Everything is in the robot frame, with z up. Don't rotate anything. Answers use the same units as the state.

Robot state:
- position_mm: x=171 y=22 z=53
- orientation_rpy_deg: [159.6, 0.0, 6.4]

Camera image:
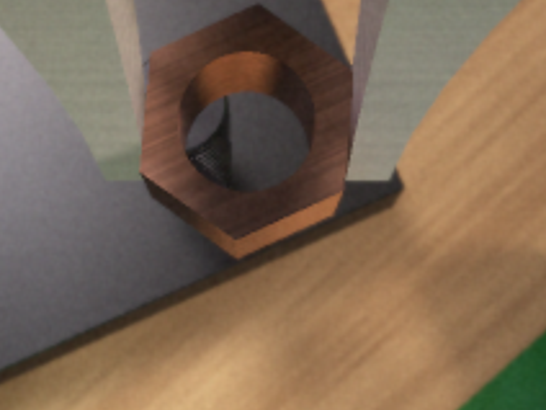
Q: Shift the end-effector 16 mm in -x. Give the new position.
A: x=155 y=22 z=53
